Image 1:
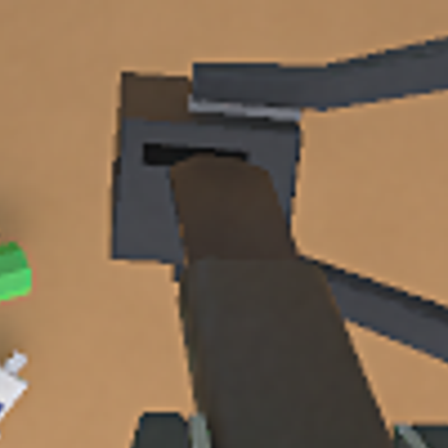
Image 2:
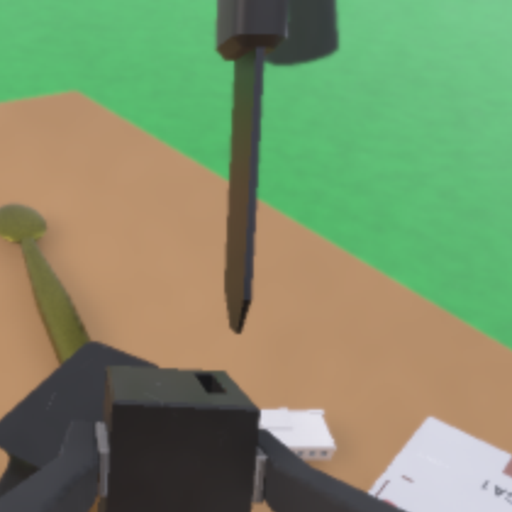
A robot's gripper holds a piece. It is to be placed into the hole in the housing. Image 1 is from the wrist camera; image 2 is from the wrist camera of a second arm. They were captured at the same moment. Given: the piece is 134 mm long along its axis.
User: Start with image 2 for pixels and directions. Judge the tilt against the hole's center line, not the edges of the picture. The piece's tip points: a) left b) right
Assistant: b
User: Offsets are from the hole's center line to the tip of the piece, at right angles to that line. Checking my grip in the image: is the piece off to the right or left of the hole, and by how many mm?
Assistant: Right, 4.3 mm
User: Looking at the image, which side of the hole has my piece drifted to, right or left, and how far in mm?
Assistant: Right, 4.3 mm
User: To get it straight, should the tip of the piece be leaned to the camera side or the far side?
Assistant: Lean it 3° to the camera side.
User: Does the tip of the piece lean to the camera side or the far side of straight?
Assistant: It leans to the far side, by 3°.
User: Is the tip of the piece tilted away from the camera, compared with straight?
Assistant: Yes
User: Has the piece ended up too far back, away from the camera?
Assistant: No
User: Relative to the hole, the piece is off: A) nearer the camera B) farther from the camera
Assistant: A
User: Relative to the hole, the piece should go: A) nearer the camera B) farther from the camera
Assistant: B
